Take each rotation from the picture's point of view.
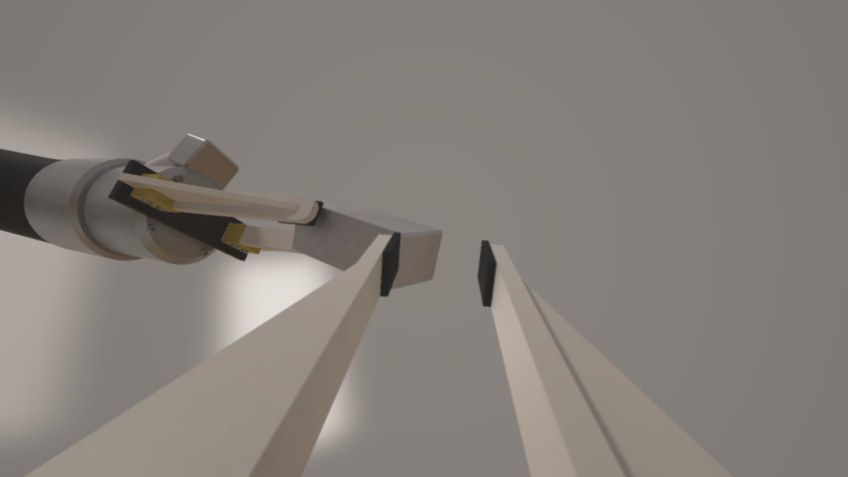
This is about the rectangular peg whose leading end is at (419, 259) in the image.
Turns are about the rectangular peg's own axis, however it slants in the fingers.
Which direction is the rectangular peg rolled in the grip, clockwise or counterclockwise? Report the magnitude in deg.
Counterclockwise, 28 deg
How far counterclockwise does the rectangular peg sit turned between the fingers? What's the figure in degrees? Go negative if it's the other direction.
28
